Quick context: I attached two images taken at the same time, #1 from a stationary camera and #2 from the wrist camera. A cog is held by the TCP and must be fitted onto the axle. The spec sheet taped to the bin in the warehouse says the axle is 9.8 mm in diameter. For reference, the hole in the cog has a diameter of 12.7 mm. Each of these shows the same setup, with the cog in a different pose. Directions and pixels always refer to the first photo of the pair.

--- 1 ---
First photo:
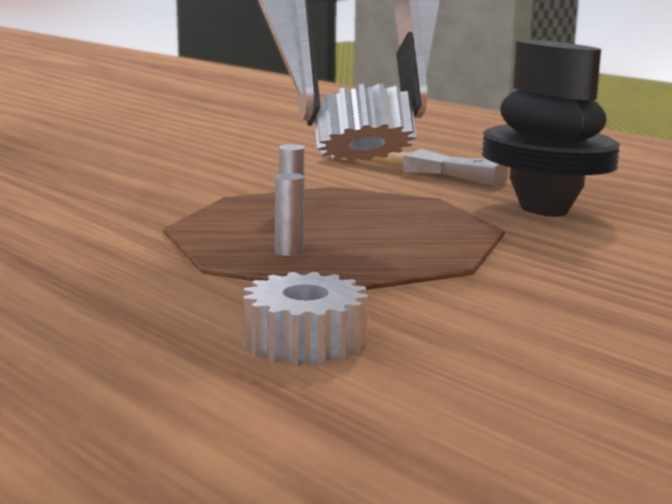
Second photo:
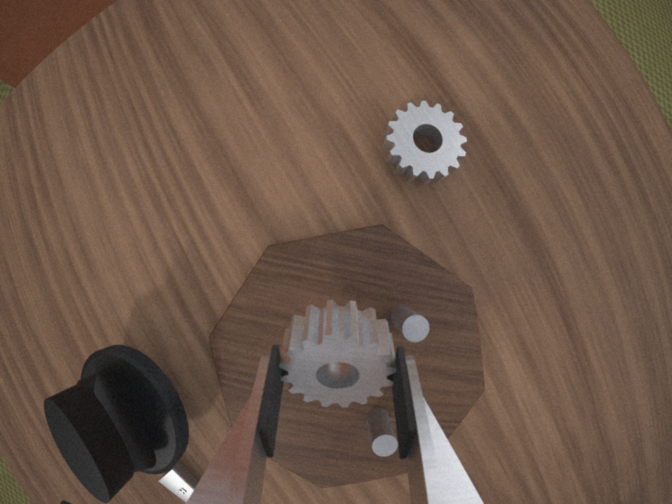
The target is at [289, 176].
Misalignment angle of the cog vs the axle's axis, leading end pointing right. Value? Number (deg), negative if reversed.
6

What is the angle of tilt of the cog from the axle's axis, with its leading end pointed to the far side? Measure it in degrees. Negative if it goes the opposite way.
-33

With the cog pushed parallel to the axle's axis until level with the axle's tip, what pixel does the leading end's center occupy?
[366, 172]

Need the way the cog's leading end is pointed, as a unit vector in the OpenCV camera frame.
[0.10, 0.96, -0.25]

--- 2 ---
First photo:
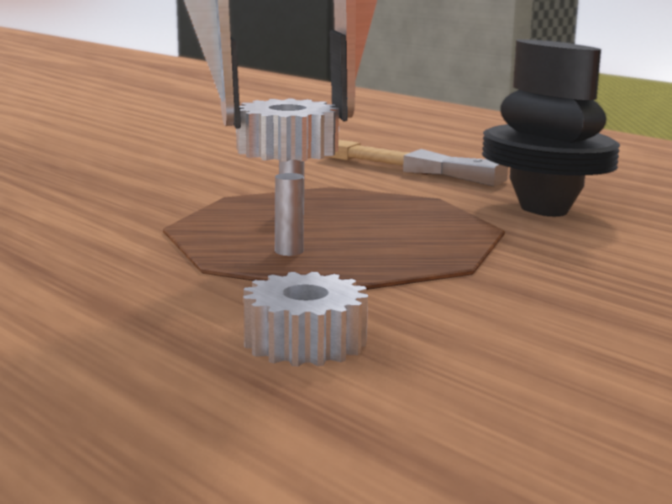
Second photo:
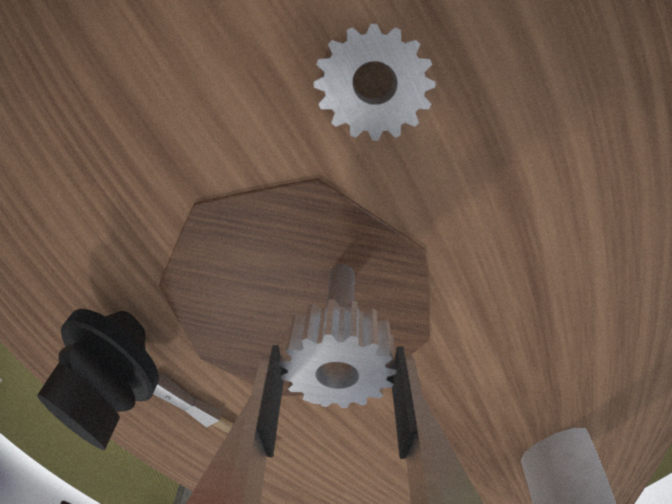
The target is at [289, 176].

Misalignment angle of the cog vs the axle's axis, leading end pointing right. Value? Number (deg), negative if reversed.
0

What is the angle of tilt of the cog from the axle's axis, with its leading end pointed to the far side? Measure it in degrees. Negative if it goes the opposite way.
0

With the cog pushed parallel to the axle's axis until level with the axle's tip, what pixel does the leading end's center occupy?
[287, 176]

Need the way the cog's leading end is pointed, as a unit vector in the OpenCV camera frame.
[-0.02, 0.95, 0.31]

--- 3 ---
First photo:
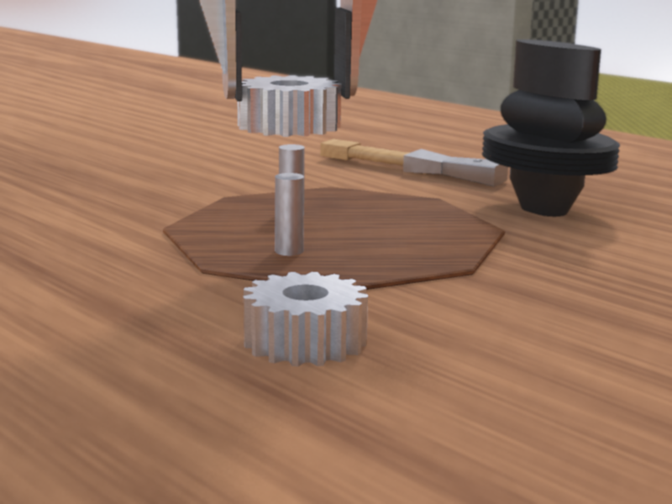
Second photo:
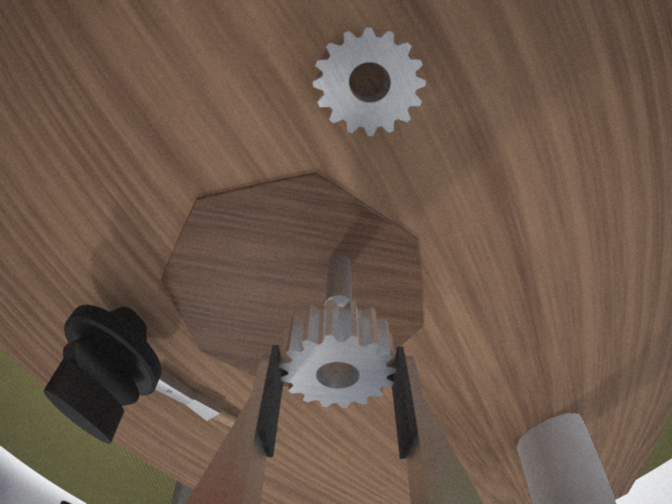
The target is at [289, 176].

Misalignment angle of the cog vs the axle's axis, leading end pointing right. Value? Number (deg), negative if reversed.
0

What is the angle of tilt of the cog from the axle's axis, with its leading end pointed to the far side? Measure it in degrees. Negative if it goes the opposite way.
0

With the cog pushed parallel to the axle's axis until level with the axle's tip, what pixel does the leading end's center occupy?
[289, 176]

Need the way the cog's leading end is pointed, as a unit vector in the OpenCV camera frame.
[-0.01, 0.95, 0.31]
